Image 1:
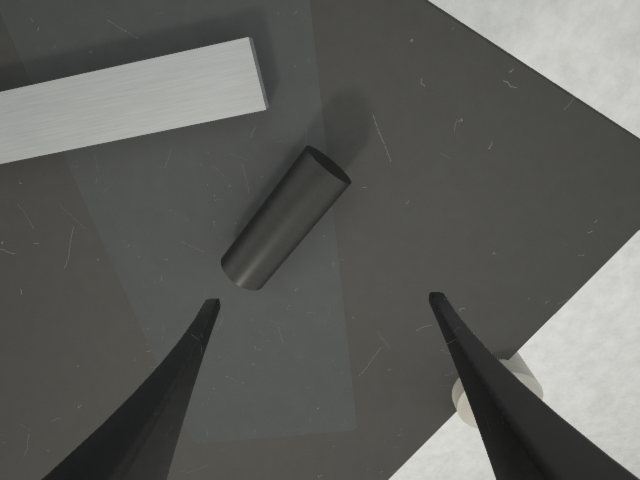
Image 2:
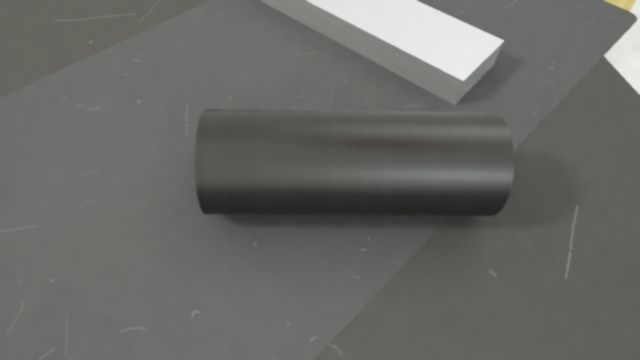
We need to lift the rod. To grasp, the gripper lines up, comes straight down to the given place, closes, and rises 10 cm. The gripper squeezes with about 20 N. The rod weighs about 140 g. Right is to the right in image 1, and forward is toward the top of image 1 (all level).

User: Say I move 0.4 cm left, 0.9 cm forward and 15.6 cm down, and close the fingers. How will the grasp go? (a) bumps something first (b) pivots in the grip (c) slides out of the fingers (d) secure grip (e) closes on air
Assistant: c

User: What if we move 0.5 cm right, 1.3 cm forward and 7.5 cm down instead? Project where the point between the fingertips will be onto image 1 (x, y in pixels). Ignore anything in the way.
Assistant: [330, 190]

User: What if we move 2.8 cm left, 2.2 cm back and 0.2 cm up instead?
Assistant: [250, 351]

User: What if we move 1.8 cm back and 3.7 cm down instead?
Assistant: [322, 283]

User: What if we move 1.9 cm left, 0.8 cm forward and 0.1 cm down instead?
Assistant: [268, 278]

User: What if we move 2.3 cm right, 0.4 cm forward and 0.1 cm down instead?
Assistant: [389, 289]

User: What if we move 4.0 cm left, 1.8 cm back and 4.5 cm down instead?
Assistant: [239, 273]

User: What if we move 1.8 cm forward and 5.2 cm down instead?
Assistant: [322, 198]
